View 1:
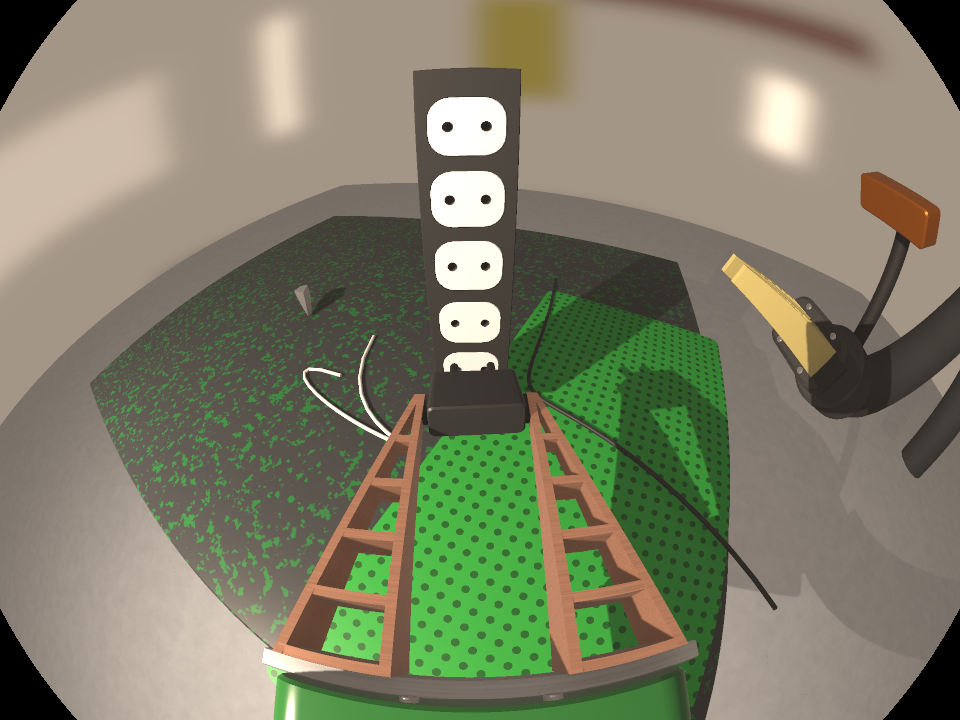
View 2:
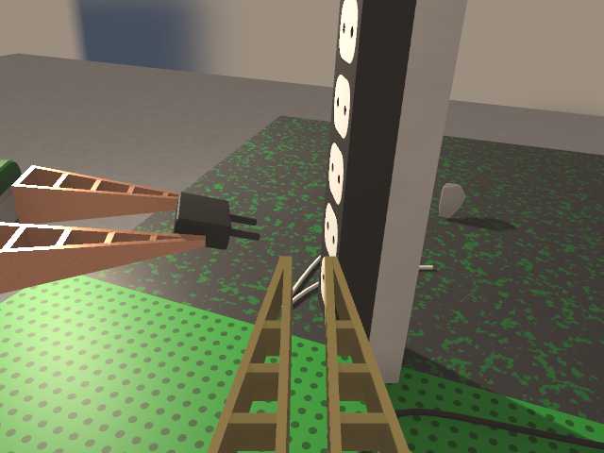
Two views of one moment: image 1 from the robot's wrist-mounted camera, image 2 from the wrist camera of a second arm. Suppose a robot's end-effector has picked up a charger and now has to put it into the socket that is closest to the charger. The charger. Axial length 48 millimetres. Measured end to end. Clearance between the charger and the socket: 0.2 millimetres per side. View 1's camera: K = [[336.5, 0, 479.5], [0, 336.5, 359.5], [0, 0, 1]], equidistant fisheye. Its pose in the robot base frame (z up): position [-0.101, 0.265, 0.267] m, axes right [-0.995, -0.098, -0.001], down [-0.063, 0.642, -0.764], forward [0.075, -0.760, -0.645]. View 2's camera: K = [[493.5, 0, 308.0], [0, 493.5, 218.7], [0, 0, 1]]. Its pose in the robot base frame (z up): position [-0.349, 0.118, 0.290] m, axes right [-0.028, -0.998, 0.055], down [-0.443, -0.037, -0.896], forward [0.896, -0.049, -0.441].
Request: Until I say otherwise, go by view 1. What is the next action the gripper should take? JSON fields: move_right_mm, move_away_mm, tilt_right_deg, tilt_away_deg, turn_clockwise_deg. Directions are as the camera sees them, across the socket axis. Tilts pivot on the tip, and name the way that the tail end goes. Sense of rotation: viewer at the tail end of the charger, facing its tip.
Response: {"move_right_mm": -1.3, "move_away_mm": 4.0, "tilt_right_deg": -2, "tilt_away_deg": 13, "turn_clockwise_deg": 0}
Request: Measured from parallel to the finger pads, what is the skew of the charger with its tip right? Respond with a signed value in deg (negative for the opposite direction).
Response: -2
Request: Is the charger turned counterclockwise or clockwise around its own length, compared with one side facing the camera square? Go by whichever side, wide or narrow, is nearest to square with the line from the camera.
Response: clockwise
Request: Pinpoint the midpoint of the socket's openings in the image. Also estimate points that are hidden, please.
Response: (470, 323)
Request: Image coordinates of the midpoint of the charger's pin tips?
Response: (472, 365)
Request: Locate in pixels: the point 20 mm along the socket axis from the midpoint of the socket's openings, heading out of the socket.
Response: (470, 342)
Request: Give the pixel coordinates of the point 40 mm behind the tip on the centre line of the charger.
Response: (476, 409)
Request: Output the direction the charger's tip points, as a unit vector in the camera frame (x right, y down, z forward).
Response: [-0.06, -0.45, 0.89]
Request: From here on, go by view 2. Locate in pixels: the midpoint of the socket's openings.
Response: (330, 232)
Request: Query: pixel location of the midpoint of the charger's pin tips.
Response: (257, 229)
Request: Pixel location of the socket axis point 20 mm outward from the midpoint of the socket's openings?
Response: (298, 233)
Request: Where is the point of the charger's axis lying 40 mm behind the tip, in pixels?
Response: (190, 218)
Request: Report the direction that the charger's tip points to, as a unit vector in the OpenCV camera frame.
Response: [0.94, 0.17, 0.29]
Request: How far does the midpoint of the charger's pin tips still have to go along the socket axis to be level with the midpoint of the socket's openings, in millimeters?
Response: 45.6 mm
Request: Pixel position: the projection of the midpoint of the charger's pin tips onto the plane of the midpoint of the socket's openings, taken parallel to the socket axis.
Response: (331, 228)
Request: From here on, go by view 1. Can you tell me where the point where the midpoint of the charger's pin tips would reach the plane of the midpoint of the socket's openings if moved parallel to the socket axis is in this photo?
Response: (472, 318)
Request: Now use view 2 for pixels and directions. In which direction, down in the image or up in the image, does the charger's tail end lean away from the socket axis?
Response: up
